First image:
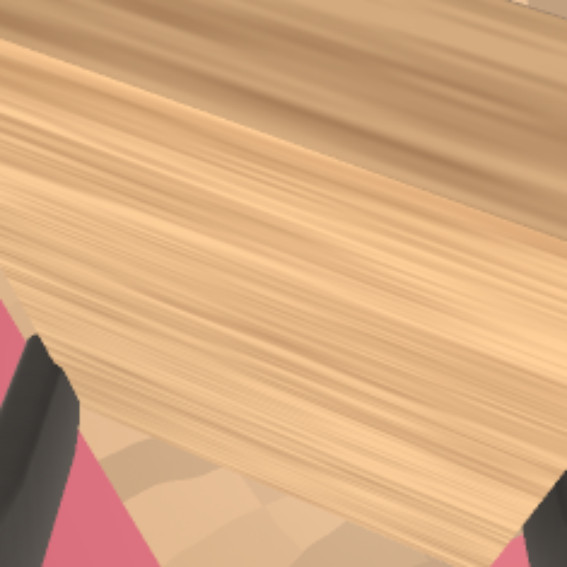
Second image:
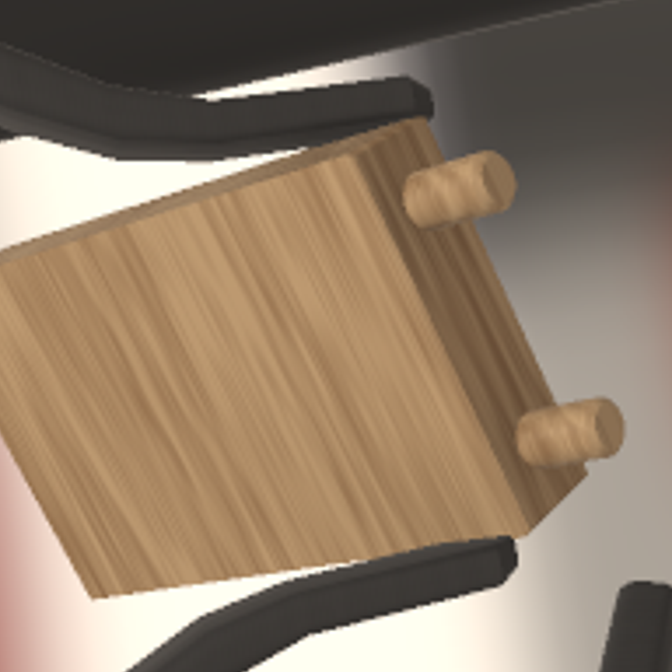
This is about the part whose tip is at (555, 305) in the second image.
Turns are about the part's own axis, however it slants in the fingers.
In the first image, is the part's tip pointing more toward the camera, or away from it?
away
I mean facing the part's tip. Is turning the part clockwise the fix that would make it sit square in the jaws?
yes
